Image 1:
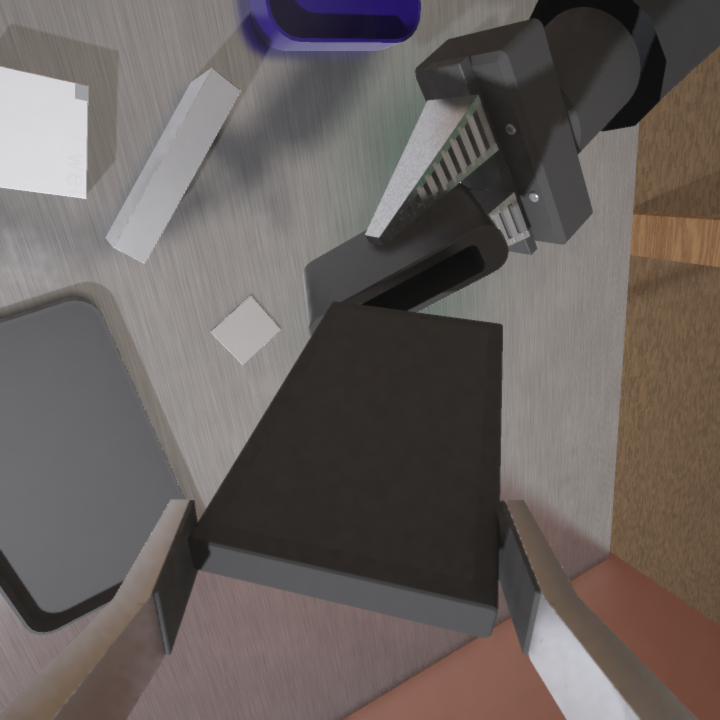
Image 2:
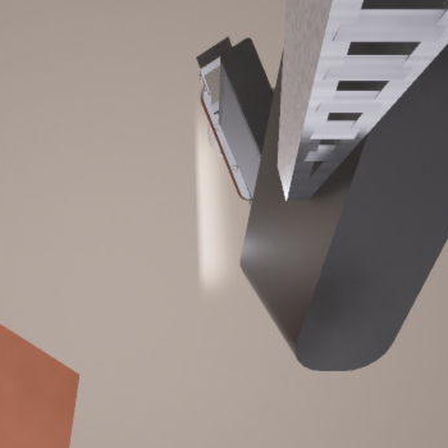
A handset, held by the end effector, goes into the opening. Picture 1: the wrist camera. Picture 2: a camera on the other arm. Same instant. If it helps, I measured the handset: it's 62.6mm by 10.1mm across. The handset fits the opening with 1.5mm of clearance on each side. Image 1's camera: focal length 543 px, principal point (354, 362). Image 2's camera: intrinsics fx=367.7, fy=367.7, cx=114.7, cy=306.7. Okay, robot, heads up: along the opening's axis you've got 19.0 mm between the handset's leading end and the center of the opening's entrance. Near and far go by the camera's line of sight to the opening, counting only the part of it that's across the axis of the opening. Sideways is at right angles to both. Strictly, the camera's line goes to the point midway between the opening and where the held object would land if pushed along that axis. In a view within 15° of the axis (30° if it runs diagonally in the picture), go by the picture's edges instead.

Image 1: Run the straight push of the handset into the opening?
No. Swing the handset's tail end 17.2° to the right and 13.0° away from the viewer, pivoting on its tip. Roll it 30.3° anticlockwise, as seen from its tail end. Then slide it straight in.

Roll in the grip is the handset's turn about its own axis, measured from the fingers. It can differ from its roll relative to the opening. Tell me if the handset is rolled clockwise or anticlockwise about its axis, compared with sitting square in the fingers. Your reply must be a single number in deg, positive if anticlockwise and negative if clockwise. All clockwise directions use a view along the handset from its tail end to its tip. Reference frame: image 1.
-1.1
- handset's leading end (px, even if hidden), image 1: (414, 323)
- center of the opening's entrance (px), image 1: (405, 296)
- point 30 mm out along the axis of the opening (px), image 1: (422, 341)
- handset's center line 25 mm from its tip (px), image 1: (403, 359)
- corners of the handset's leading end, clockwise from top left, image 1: (332, 301), (502, 324), (497, 346), (332, 323)
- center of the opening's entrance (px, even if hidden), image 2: (297, 150)
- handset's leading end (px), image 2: (273, 140)
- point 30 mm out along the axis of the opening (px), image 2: (261, 133)
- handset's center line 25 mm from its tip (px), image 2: (264, 149)
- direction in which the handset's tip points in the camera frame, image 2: [-0.25, 0.29, -0.92]
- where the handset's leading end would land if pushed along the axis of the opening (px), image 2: (298, 151)
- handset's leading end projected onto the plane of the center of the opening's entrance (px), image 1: (403, 296)
